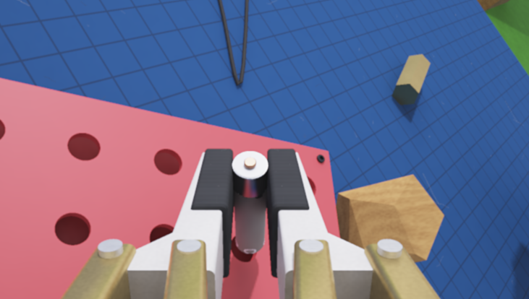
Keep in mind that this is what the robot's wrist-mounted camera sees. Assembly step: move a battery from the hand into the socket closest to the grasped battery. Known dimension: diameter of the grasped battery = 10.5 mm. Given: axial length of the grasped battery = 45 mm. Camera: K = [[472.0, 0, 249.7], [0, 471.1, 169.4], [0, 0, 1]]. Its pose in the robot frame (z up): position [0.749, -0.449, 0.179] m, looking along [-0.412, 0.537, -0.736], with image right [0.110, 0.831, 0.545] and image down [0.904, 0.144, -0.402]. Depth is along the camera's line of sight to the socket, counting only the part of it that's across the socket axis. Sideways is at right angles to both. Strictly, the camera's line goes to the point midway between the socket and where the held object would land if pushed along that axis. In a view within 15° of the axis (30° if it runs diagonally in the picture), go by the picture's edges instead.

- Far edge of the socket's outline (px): (254, 240)

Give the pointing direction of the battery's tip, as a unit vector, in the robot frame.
[0.24, 0.51, -0.83]

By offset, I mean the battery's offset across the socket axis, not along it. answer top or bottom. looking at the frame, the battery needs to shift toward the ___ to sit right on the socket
bottom

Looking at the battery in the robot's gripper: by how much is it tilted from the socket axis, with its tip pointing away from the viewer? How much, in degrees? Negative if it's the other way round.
15
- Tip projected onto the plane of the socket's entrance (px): (242, 246)
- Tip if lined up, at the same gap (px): (252, 242)

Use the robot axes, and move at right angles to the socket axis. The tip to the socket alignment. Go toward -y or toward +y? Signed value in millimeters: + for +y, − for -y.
1

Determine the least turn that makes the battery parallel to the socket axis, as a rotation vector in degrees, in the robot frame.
[-24, 14, 1]
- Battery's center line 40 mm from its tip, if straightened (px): (310, 200)
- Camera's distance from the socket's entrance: 17.9 cm
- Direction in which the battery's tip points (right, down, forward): [0.00, 0.62, 0.78]

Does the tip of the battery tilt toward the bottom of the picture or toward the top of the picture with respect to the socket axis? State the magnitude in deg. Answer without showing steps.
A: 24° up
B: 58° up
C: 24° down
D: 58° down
C
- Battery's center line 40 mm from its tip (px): (250, 172)
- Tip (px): (250, 241)
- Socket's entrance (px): (244, 247)
